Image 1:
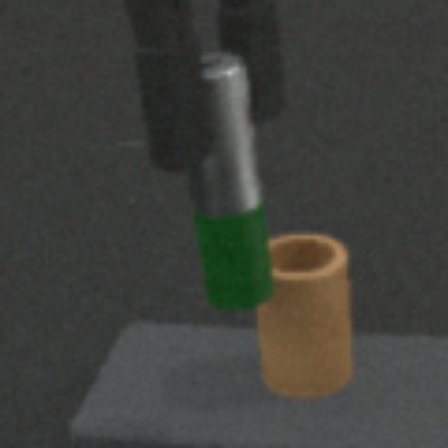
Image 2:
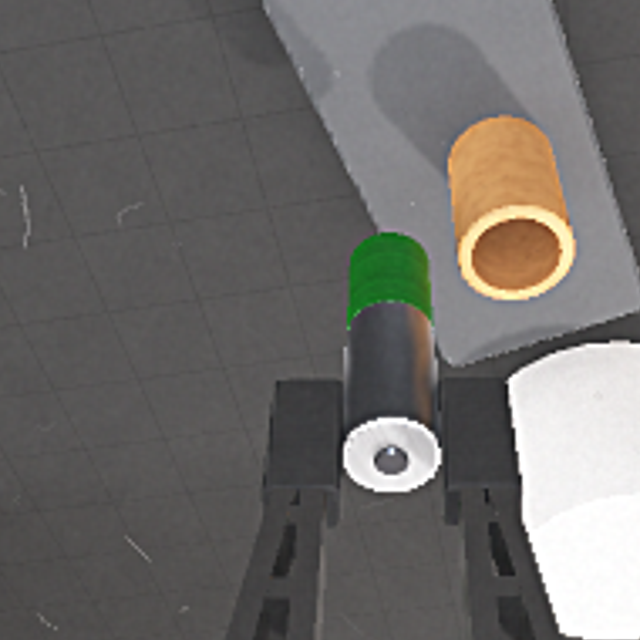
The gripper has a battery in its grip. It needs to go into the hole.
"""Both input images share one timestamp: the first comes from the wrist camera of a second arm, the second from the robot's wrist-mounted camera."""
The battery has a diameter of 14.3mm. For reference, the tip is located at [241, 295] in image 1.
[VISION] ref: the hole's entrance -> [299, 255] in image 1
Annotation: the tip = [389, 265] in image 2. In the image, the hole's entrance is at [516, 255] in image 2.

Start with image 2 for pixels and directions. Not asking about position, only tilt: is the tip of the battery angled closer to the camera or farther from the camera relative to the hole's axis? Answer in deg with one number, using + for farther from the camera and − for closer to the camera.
4

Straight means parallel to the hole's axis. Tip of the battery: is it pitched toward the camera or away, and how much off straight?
Away, 4°
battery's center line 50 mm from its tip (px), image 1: [207, 64]
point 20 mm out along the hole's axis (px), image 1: [294, 172]
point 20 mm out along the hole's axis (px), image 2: [528, 327]
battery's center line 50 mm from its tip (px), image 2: [391, 458]
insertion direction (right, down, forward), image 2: [0.00, -0.68, 0.73]
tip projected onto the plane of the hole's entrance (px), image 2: [389, 259]
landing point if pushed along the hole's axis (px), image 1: [242, 302]
